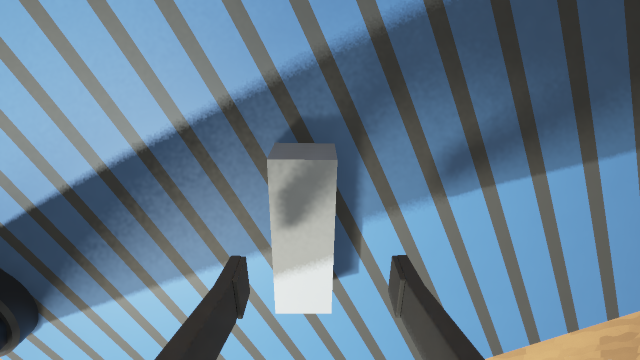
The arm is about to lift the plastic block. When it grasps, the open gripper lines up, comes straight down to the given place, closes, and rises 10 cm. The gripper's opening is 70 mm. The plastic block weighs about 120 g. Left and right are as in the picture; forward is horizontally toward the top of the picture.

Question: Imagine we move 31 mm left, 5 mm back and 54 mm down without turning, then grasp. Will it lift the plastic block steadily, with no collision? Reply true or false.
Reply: false
